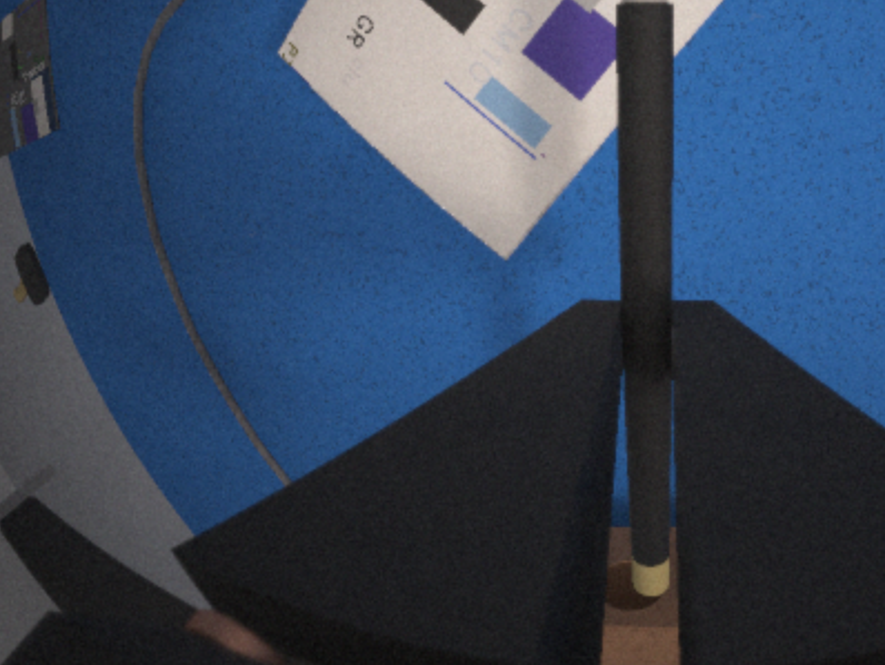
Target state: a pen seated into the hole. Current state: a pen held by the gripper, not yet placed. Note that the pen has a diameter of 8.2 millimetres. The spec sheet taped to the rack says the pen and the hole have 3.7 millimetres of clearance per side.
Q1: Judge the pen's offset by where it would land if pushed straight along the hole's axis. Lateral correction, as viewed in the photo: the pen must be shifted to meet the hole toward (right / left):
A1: Left
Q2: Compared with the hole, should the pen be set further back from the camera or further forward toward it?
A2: Further back
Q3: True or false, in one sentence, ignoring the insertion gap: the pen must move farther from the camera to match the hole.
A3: True, it must move farther from the camera.
